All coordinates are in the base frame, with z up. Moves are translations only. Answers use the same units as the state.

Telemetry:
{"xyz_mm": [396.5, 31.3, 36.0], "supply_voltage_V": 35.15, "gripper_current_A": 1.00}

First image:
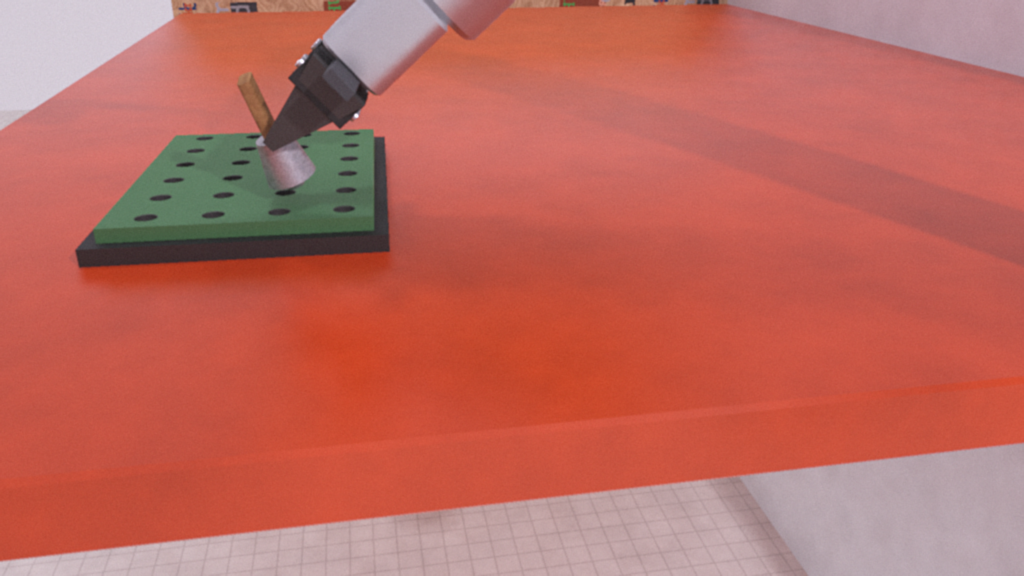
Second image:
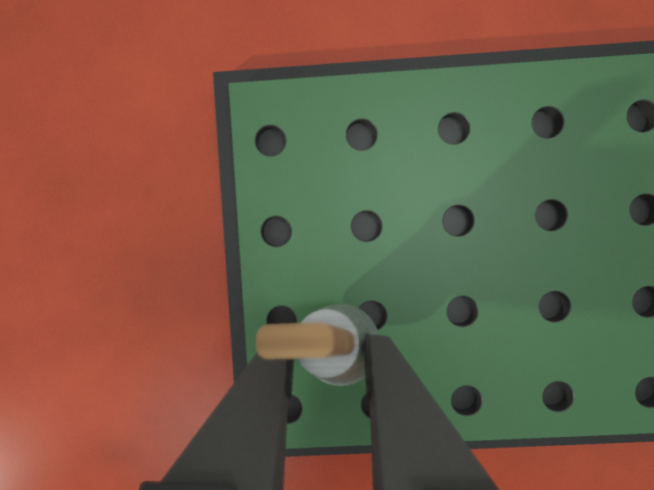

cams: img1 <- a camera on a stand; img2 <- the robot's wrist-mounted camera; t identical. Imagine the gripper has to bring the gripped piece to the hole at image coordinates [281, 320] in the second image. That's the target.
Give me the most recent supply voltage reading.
35.15 V
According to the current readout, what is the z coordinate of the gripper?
36.0 mm
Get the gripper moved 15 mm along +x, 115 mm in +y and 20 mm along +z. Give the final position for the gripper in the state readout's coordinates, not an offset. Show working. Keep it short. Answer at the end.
Now at [396.5, 31.3, 36.0]
Move by [15.0, 115.0, 20.0]
x: 396.5 + 15.0 = 411.5
y: 31.3 + 115.0 = 146.3
z: 36.0 + 20.0 = 56.0
Answer: [411.5, 146.3, 56.0]
